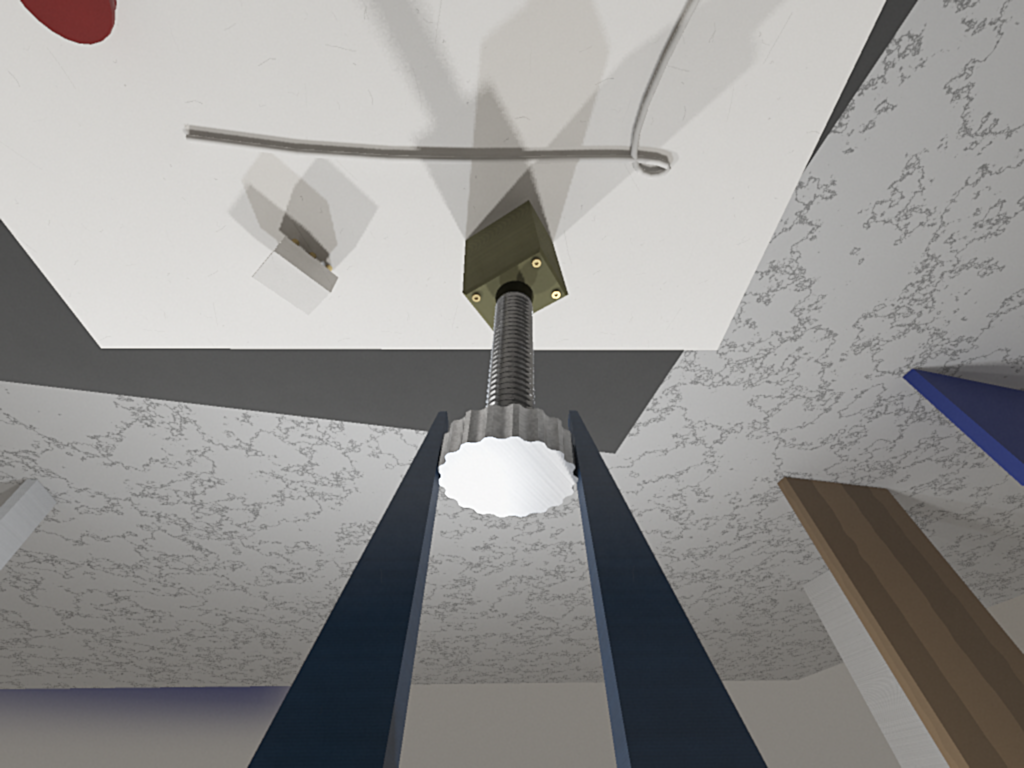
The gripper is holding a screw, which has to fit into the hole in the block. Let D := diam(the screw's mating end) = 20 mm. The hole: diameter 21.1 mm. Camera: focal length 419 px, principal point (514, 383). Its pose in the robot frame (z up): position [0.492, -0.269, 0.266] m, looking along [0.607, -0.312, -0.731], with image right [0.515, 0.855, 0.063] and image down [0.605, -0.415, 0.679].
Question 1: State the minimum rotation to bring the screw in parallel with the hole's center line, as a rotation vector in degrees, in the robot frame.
[-4, 2, 0]
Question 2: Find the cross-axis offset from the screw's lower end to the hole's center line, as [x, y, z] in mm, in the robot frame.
[-0.3, 0.9, 0.0]
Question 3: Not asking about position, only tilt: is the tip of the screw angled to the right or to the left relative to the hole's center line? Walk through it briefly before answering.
Tip at (514, 307)
50 mm back along its center line: (511, 369)
If it were straight, that would be at (521, 368)
The difference has a component of 9.4 px to the left
At about 2.25 px/mm, that's 9.4 / 2.25 = 4.2 mm
Its tail end leans asin(4.2 / 50) = 5° that way, so its tip points to the right
Answer: Right
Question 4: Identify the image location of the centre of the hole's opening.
(514, 297)
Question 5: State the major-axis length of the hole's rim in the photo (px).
39 px
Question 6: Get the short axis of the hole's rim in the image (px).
33 px
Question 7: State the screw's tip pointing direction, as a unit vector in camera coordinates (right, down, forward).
[0.02, -0.69, 0.73]
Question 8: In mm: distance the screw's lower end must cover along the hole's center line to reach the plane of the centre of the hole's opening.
8.1 mm
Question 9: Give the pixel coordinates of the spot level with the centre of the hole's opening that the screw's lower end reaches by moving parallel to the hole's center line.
(513, 299)
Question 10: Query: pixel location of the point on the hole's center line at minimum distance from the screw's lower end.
(515, 305)
